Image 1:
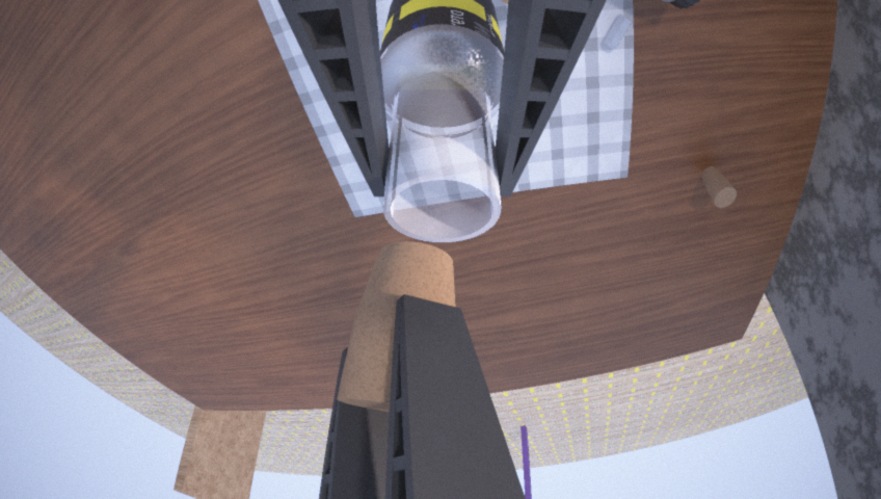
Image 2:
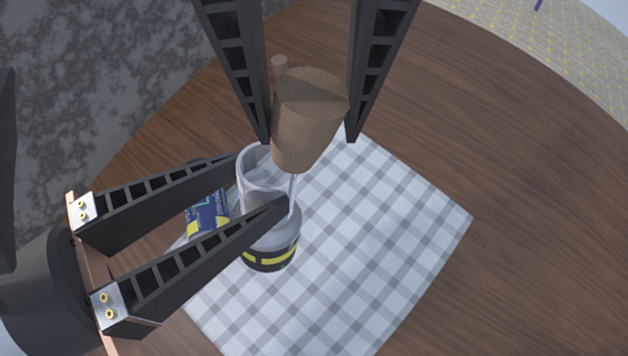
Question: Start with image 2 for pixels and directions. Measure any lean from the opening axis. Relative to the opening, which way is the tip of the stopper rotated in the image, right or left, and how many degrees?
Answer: Left, 5 degrees
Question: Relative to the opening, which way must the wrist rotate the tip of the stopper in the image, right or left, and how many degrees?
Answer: Right, 5 degrees
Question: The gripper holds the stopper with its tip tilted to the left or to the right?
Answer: The tip is tilted to the left.
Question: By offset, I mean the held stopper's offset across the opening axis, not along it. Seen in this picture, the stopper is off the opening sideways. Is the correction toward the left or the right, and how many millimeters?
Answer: Toward the left, 12 mm
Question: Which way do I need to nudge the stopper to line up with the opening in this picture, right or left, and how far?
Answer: Left, 12 mm
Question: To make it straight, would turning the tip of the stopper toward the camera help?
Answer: Yes
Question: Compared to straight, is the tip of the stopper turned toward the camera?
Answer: No
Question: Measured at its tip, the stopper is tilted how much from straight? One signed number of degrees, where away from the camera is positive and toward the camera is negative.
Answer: +4°
